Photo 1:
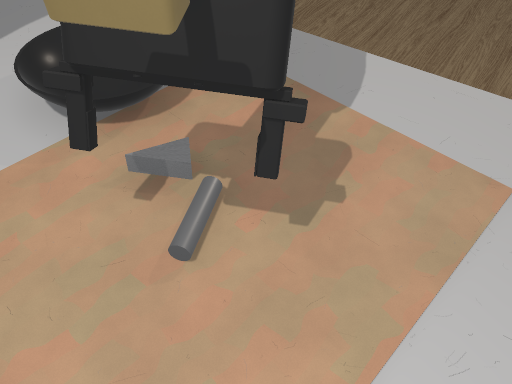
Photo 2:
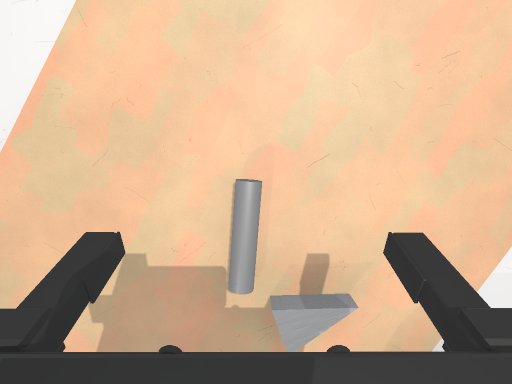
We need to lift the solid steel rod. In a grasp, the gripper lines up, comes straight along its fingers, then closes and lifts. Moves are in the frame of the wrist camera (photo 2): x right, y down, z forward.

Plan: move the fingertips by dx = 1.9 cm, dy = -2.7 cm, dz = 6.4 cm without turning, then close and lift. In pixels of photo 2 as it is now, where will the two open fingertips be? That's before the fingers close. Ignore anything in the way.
[204, 179] and [368, 180]

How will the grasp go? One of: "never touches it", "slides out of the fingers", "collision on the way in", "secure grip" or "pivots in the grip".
slides out of the fingers

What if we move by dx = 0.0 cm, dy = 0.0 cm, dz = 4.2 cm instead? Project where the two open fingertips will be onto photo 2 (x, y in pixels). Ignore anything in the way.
[160, 228] and [349, 228]

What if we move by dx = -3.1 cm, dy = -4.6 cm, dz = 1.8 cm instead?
[72, 133] and [296, 133]

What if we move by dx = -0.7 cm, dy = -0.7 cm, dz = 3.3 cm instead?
[140, 216] and [341, 216]

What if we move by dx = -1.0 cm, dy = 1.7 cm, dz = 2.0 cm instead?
[122, 272] and [342, 272]

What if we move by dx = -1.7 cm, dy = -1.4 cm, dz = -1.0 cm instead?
[60, 207] and [351, 208]

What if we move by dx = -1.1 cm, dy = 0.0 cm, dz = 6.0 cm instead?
[153, 224] and [321, 224]
